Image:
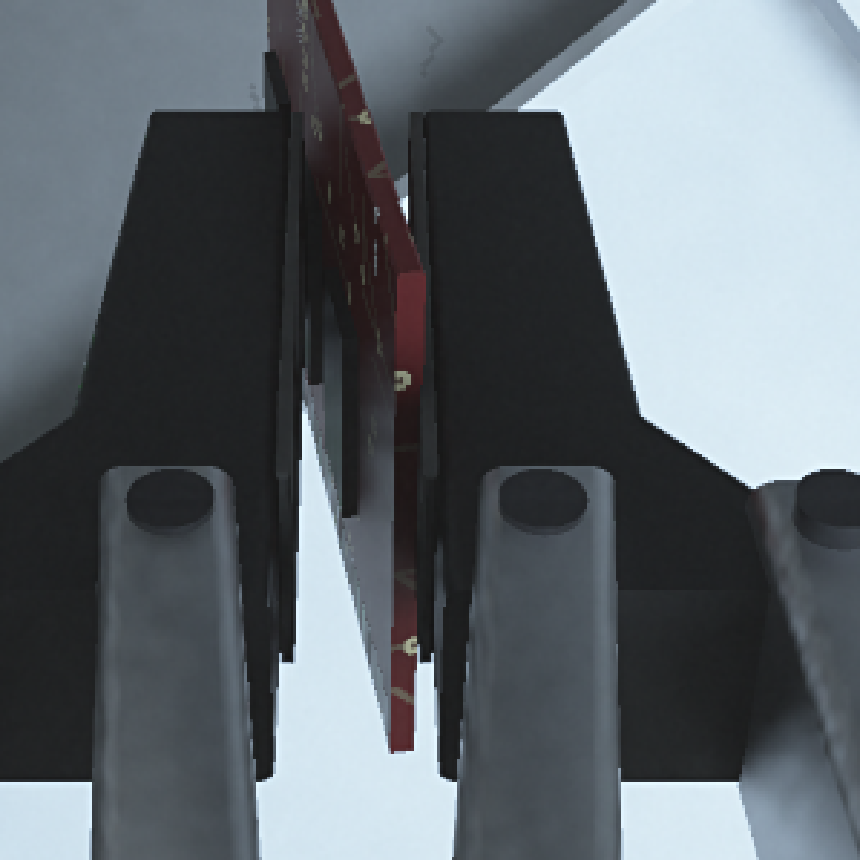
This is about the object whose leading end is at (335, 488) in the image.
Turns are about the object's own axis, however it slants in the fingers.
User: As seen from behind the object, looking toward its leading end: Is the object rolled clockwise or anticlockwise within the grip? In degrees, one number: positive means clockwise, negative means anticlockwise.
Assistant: -10

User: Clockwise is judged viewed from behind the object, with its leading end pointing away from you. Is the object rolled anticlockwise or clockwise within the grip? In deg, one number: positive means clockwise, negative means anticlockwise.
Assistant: -10
